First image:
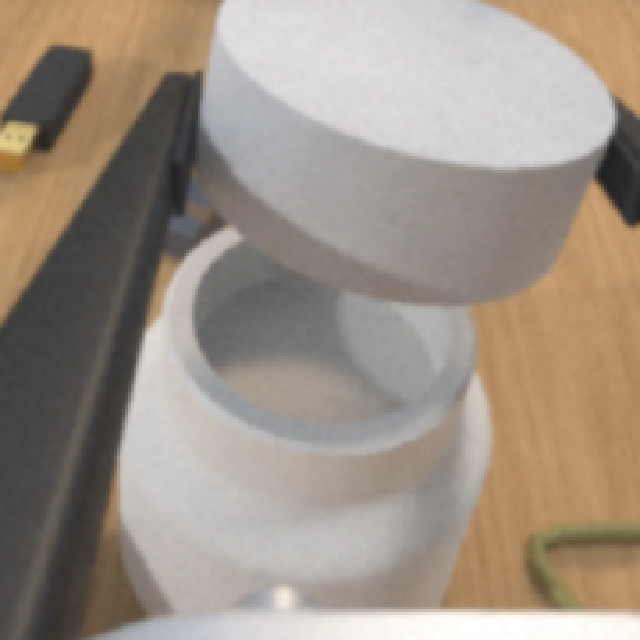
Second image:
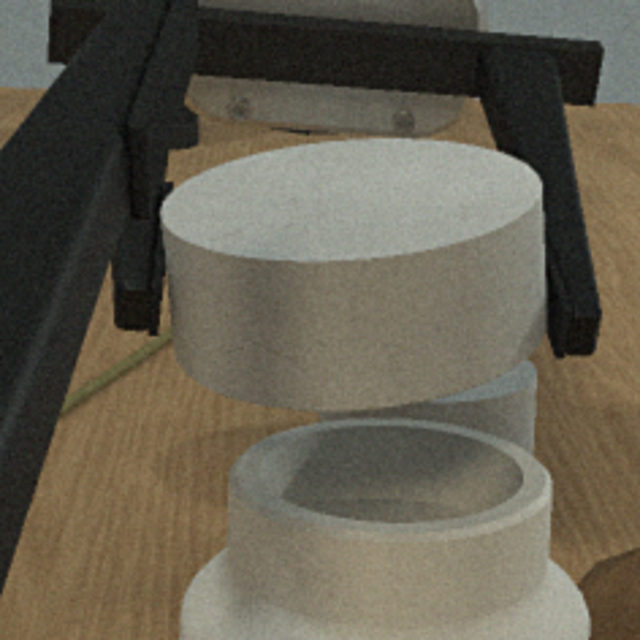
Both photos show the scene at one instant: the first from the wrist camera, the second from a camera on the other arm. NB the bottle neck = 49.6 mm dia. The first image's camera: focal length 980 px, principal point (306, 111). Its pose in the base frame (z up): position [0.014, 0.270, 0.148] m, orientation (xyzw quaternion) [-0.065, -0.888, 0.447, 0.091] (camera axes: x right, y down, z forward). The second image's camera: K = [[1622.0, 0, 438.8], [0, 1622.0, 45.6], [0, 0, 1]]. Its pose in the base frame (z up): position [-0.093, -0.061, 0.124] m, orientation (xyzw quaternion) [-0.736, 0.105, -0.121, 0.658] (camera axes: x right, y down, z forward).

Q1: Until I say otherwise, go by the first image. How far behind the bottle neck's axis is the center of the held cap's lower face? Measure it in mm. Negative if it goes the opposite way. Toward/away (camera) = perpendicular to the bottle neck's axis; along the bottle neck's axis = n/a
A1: 6.0

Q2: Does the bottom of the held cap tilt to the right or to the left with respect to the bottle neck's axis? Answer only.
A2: left

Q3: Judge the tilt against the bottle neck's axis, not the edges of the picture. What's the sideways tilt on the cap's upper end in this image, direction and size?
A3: Right, 5°

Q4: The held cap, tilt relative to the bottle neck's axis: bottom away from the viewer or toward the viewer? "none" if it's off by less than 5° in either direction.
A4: toward
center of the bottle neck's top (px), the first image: (322, 313)
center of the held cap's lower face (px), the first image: (379, 180)
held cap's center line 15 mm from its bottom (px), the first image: (405, 92)
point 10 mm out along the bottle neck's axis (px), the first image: (329, 268)
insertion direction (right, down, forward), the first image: [-0.10, 0.80, 0.58]
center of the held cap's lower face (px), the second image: (361, 329)
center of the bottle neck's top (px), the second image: (391, 470)
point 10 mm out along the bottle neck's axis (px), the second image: (393, 407)
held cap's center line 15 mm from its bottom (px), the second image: (355, 233)
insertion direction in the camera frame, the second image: [-0.04, 0.99, 0.10]
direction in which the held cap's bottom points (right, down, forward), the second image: [0.05, 0.97, 0.23]
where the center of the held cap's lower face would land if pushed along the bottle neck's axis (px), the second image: (356, 483)
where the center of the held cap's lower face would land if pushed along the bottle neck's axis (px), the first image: (357, 292)

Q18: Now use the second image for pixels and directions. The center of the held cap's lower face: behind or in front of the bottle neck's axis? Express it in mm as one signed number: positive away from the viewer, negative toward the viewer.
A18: -5.7

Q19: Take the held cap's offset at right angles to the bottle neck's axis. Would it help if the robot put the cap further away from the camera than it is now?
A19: Yes
